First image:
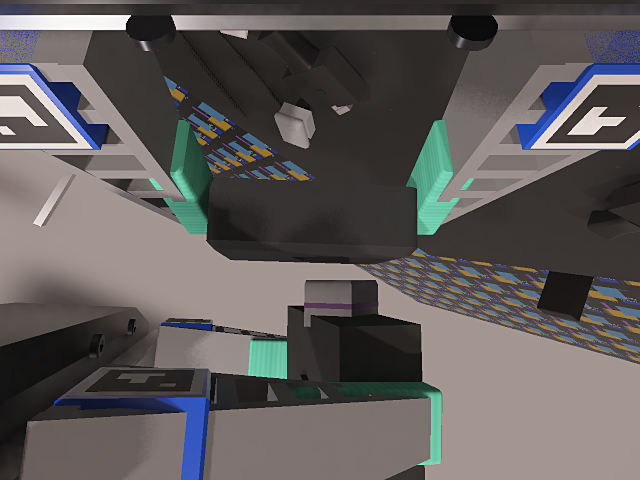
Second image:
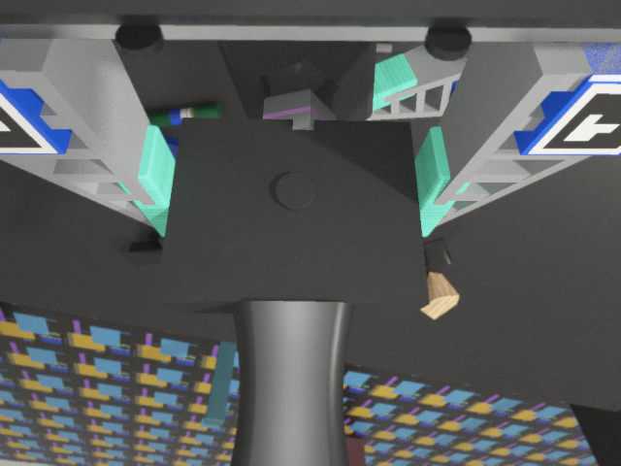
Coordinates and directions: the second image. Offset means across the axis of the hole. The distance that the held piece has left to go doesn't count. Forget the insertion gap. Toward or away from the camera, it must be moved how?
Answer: Toward the camera
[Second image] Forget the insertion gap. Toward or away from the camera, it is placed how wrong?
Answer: Too far away from the camera
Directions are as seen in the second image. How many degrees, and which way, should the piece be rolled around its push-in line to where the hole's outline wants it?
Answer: 8° counterclockwise.
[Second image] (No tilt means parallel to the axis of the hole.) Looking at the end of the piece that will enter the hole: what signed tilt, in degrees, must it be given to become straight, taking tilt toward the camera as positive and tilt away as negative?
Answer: -2°
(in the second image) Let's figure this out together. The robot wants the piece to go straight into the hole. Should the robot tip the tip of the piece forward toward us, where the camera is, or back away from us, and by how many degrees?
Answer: Back away from us, 2 degrees.
